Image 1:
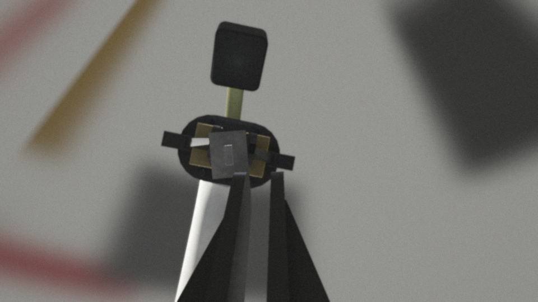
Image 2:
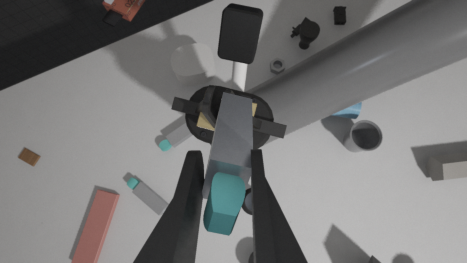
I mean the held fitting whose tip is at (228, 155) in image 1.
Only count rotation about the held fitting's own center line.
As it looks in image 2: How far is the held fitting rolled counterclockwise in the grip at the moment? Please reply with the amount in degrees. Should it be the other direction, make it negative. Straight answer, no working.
-16.0

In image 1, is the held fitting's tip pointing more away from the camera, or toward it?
Toward

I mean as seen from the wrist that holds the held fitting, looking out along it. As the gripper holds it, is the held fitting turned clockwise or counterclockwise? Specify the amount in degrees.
16.0° clockwise

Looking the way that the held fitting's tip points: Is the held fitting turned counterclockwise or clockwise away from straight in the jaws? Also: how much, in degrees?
16.0° clockwise
